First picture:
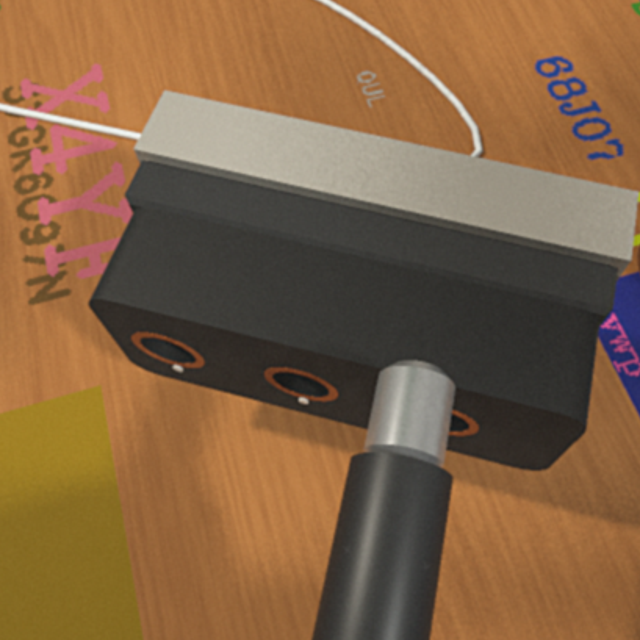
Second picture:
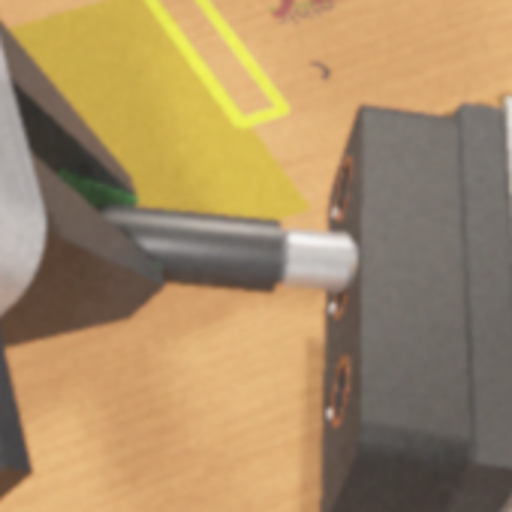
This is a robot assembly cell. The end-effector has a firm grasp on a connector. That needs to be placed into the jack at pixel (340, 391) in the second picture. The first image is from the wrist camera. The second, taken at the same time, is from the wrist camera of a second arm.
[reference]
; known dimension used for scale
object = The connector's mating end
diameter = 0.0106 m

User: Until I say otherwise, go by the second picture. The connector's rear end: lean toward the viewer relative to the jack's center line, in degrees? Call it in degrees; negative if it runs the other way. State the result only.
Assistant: 2
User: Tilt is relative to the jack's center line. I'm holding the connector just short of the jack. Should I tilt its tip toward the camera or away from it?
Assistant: Toward the camera.
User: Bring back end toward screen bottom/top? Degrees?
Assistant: Toward screen top, 3°
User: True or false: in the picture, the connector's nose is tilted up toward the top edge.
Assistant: True
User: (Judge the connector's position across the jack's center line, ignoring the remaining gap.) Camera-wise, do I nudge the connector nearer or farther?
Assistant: farther
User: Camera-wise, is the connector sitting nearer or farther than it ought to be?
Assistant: nearer
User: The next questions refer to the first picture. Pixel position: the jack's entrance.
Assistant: (439, 420)
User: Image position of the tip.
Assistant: (418, 371)
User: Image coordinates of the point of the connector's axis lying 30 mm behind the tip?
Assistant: (378, 599)
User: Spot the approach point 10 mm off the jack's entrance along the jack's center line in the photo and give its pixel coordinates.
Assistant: (427, 472)
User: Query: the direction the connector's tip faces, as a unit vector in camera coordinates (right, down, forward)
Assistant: [0.20, -0.88, 0.44]
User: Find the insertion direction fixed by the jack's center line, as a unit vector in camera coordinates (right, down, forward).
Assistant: [0.26, -0.87, 0.43]
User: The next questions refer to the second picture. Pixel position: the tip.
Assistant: (352, 264)
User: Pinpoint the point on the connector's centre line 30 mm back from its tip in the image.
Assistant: (187, 248)
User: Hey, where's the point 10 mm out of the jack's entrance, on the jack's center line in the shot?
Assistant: (289, 384)
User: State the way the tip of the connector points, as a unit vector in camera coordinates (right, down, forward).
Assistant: [1.00, 0.09, -0.01]
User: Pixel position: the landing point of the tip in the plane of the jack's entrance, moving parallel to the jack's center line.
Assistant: (381, 268)
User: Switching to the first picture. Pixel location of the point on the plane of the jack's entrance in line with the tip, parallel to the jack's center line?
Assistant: (427, 338)
